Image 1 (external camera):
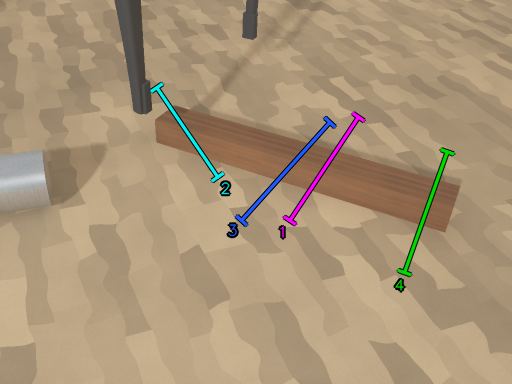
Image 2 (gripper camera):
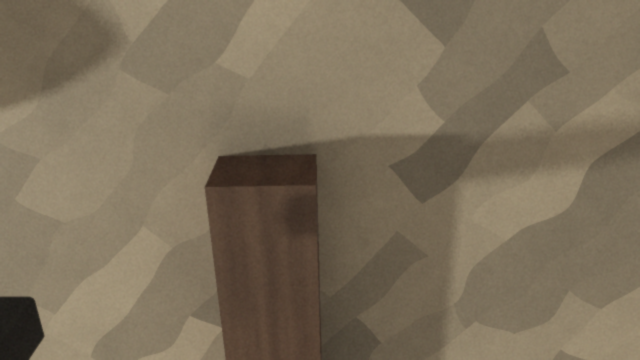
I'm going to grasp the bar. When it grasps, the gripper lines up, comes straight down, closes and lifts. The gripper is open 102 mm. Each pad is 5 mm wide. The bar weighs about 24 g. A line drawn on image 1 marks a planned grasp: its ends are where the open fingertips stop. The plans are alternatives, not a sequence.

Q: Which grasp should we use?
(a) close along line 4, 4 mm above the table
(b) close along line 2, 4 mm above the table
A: (a)

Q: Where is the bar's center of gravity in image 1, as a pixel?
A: (296, 162)
